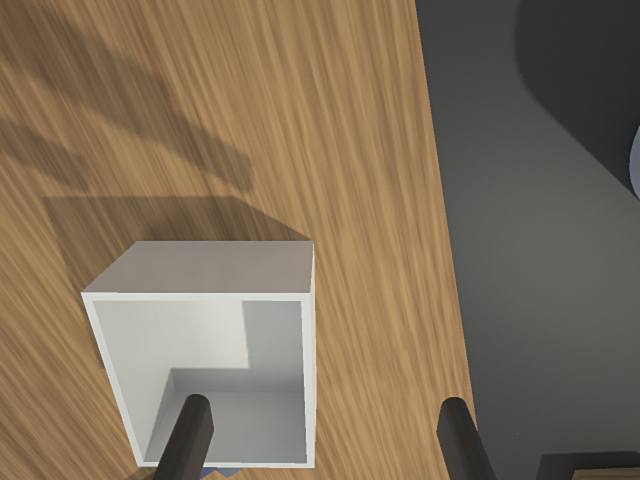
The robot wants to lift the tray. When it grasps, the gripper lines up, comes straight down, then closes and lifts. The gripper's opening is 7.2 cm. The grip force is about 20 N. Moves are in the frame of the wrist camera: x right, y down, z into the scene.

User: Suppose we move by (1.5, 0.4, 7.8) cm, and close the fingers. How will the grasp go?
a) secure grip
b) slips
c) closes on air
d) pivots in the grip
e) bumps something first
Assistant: a

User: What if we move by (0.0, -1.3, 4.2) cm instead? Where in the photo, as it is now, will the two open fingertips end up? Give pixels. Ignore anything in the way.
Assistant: (240, 339) and (407, 341)

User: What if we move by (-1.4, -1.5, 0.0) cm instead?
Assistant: (168, 367) and (393, 369)

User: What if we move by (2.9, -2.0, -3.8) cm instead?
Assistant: (293, 406) and (627, 410)

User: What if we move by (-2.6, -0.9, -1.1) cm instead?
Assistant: (111, 401) and (358, 404)

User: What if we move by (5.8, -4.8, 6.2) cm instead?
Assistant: (367, 256) and (517, 256)

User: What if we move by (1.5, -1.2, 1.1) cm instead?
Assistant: (263, 365) and (469, 367)
